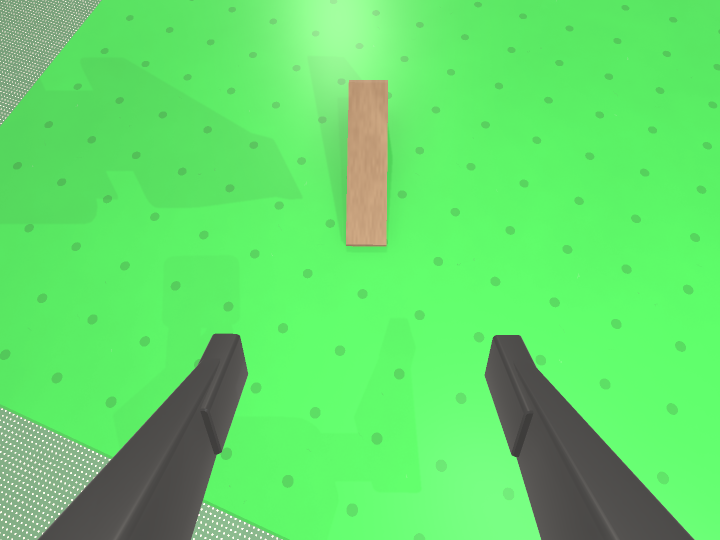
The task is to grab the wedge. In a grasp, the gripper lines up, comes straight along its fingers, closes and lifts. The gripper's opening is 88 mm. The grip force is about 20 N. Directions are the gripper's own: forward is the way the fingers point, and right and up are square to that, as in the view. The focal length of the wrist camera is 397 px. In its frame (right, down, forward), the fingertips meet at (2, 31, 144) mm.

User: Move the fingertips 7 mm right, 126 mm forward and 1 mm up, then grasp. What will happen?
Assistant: It's held firmly, and lifts cleanly.
